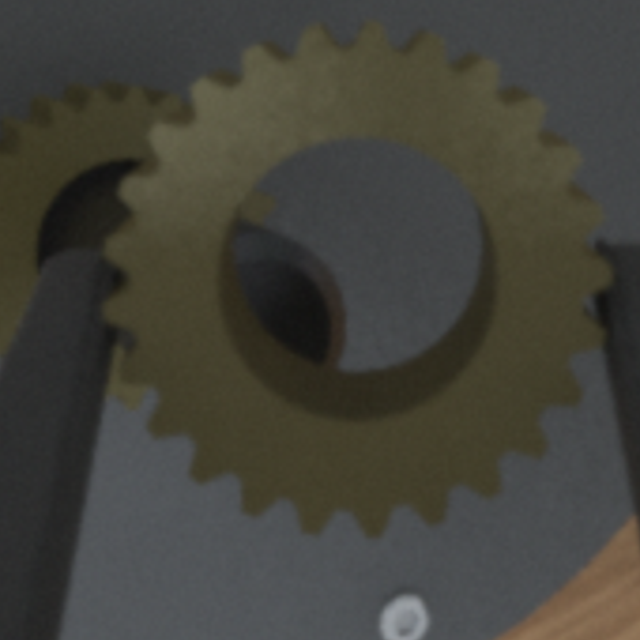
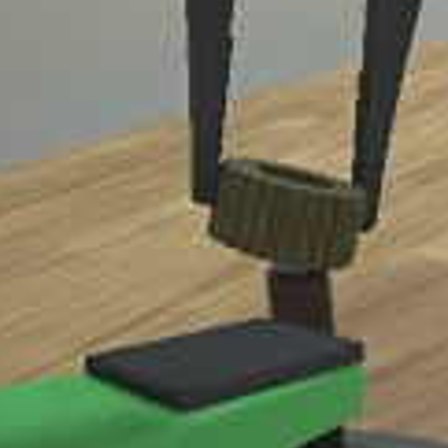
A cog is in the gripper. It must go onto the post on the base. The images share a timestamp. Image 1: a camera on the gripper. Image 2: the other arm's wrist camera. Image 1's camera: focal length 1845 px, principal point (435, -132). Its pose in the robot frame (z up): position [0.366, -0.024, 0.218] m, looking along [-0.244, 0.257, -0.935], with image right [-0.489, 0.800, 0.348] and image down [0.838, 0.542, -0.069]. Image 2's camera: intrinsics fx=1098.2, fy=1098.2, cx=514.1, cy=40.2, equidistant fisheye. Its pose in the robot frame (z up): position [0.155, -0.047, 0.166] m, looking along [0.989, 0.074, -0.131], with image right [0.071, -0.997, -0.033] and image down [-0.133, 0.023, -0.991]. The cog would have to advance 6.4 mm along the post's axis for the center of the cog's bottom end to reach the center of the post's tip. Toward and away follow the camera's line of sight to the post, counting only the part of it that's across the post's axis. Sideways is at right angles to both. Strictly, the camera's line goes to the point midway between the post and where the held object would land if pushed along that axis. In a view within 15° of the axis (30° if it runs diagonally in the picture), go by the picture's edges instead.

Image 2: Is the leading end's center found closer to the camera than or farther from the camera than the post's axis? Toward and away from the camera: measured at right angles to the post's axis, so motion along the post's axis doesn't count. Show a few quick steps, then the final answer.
Image 2: leading end at (279, 247), post at (296, 263)
Image 1: leading end at (358, 245), post at (259, 335)
Let g be the gap along the axis, d the offset away from image 2's camera, and s the offset to the right in image 2
s ≈ -3.3 mm
In image 2 it looks 3.6 mm out along the axis: 0.95 g + 0.32 d = 3.6
In image 1 it looks -8.5 mm across the axis (down is positive): 0.94 d + 0.34 s = -8.5
Solving: g = 6.4 mm, d = -7.8 mm
Final answer: closer
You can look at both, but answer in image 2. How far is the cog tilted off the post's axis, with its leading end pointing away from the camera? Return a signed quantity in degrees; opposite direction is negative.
-5
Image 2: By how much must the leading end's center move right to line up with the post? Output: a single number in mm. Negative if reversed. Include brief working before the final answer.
Leading end at (279, 247), post at (296, 263)
Gap along the axis ≈ 6.4 mm
Pushed straight on, it lands at (282, 277)
Its miss has a component of 15.9 px left
Scale that way ≈ 4.8 px/mm
Offset = 15.9 / 4.8 = 3.3 mm
Final answer: +3.3
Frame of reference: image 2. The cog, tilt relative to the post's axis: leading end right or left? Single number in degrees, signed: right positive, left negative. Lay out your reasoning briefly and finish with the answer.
Leading end at (279, 247)
10 mm back along its center line: (290, 200)
If it were straight, that would be at (275, 200)
The difference has a component of 14.7 px right
At about 4.95 px/mm, that's 14.7 / 4.95 = 3.0 mm
Its rear end leans asin(3.0 / 10) = 17° that way, so its leading end points left
Final answer: -17
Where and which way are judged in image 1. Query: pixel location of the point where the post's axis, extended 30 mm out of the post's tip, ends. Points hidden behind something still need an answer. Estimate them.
(401, 426)
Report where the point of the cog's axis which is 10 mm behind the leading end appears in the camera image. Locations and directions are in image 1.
(358, 266)
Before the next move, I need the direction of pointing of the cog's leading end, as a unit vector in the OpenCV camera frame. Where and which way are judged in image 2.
[-0.24, 0.97, -0.02]
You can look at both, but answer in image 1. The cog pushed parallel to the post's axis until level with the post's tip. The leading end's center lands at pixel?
(330, 234)
